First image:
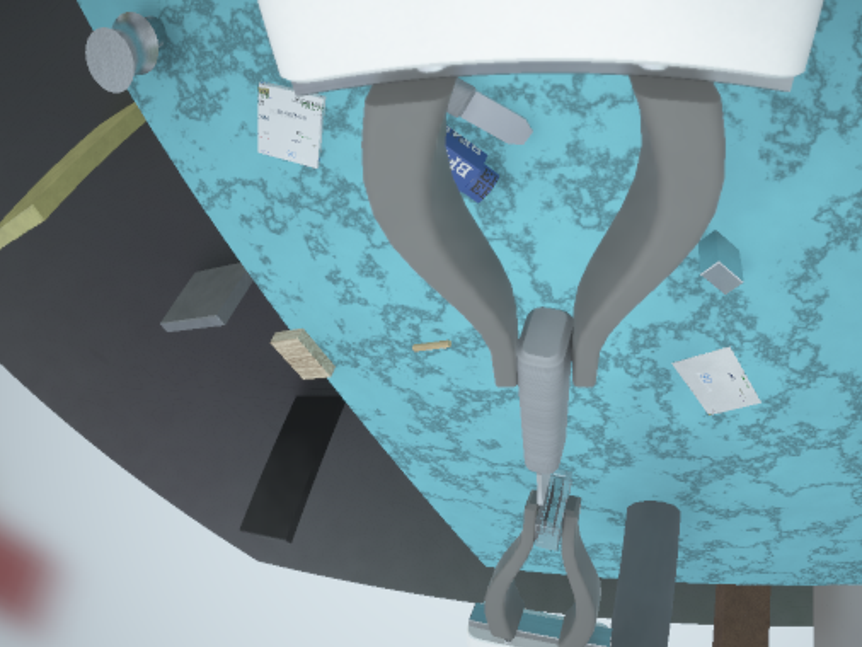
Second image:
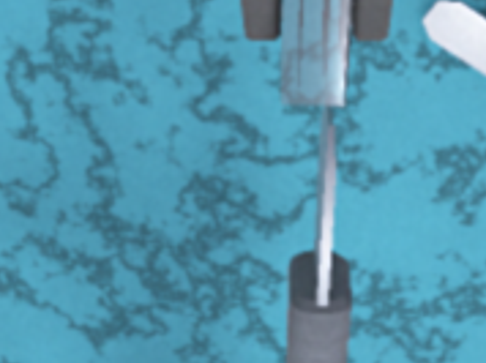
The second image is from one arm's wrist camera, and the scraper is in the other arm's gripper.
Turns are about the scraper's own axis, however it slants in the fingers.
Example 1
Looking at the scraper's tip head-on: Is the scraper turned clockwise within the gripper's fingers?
No

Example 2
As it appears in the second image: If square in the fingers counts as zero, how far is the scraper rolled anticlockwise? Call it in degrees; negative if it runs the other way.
13.5

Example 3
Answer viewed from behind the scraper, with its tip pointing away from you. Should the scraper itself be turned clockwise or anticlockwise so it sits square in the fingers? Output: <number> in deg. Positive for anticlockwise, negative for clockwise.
13.5

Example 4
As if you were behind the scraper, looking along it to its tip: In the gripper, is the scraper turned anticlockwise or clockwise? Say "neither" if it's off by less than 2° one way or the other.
Clockwise
